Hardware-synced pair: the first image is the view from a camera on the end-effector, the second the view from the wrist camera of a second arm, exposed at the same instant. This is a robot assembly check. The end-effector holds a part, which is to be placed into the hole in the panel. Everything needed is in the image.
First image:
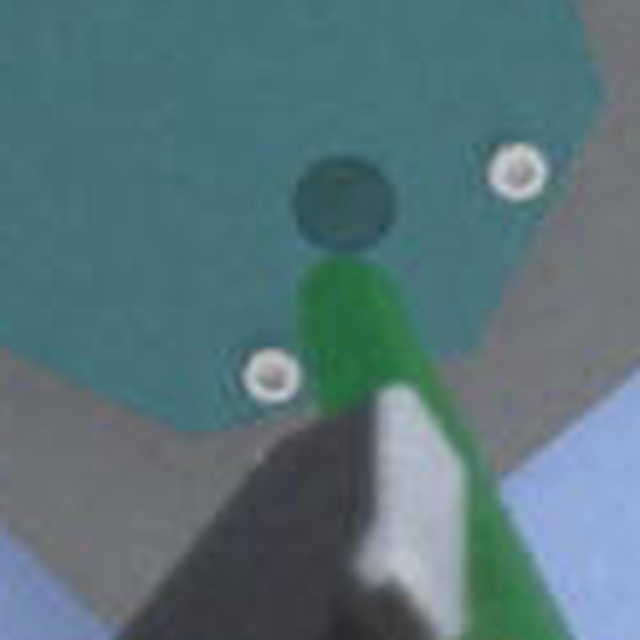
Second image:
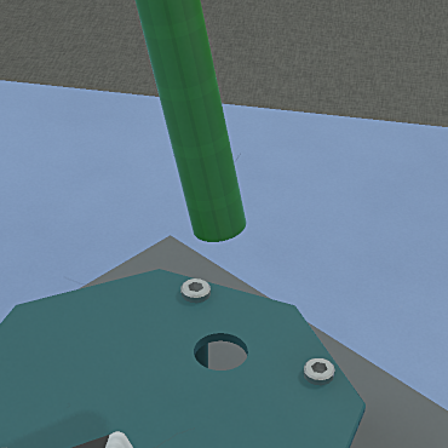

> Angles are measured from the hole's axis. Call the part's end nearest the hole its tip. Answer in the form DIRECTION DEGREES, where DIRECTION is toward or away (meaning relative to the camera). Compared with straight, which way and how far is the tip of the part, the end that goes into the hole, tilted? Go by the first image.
away 11
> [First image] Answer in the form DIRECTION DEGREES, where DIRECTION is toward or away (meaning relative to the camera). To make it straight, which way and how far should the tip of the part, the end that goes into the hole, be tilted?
toward 11
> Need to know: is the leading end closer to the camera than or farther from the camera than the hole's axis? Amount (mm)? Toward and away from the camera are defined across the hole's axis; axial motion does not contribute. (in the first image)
Closer, 0.3 mm
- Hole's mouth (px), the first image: [344, 204]
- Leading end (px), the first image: [345, 307]
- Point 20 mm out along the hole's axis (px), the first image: [341, 270]
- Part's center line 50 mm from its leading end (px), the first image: [391, 428]
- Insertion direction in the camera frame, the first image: [-0.10, -0.18, 0.98]
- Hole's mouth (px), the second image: [220, 351]
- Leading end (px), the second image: [219, 226]
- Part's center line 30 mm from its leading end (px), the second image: [183, 69]
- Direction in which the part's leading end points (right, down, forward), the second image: [0.12, 0.74, 0.67]
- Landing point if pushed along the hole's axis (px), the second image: [219, 349]
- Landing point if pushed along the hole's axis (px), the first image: [348, 202]
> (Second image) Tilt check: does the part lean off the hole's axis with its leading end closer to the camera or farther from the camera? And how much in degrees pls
Closer, 4°
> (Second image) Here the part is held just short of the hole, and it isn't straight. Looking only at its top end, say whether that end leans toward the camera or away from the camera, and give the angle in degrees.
Away from the camera, 4°
